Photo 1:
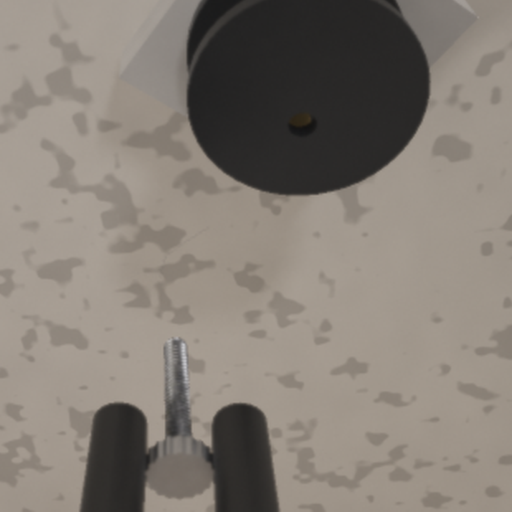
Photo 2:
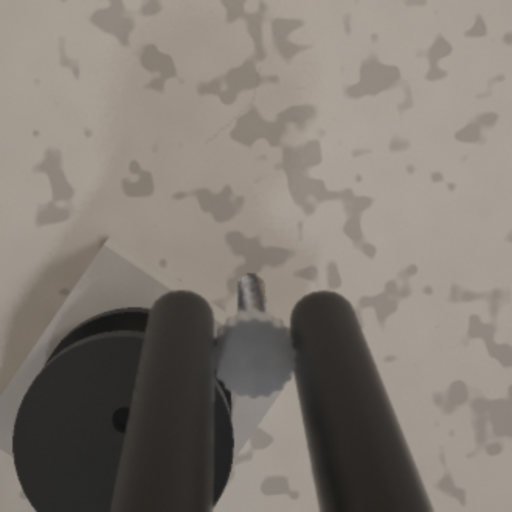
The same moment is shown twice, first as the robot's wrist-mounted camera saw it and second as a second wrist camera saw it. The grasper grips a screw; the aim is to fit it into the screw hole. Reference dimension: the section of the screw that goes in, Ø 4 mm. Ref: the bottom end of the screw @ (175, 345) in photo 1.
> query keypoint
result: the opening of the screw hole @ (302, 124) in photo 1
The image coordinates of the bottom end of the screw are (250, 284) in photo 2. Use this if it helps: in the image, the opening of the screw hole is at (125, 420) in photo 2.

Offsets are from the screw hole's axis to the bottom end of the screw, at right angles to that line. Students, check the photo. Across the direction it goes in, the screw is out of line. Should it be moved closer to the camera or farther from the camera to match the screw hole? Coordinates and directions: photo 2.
Farther
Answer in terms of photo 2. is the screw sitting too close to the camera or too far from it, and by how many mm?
too close to the camera, 32.2 mm
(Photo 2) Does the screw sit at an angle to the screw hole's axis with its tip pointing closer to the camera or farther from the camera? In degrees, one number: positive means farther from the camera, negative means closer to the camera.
-5.7
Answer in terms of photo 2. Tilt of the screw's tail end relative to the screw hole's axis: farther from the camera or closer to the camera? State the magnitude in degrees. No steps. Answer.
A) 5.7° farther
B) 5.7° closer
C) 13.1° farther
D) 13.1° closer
A
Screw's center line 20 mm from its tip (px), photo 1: (179, 448)
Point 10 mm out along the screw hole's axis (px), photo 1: (311, 160)
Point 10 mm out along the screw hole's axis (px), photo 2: (117, 446)
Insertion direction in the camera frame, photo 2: [0.00, -0.04, 1.00]
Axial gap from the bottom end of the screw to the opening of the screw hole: 21.3 mm
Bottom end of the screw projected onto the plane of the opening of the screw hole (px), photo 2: (244, 255)
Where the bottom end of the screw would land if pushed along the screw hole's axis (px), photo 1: (176, 256)
